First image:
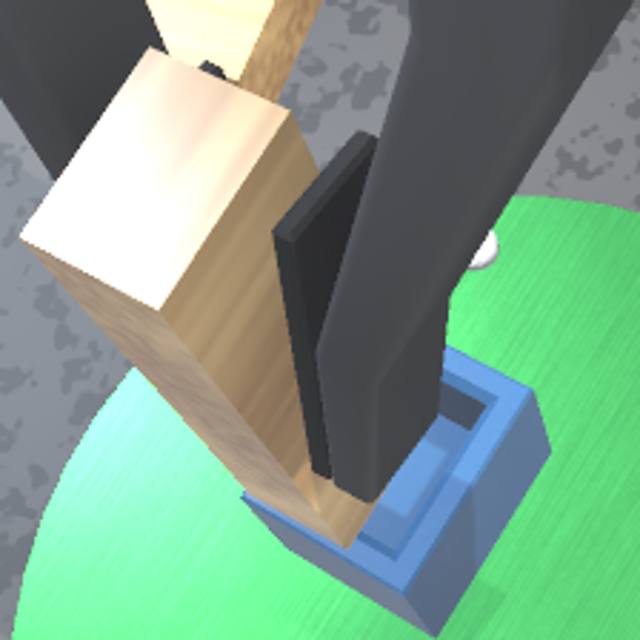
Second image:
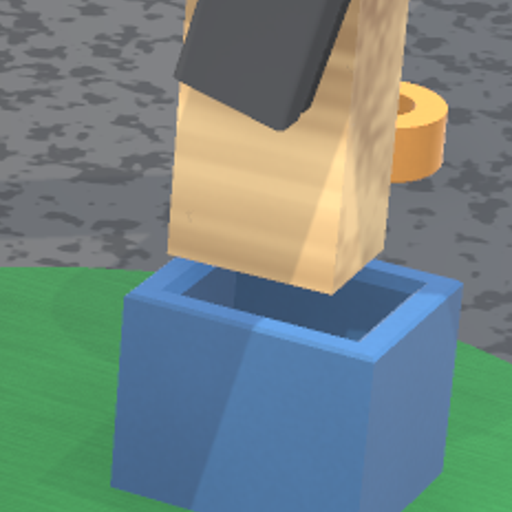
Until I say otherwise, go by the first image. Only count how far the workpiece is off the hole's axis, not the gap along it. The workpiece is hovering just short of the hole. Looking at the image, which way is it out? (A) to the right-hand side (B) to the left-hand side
B

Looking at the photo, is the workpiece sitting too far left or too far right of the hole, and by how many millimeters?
Too far left, 4.6 mm

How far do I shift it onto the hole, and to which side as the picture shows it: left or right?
4.6 mm to the right

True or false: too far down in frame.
True

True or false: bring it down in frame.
False

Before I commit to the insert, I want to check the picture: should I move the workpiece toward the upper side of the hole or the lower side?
Move it toward the upper side in the picture.
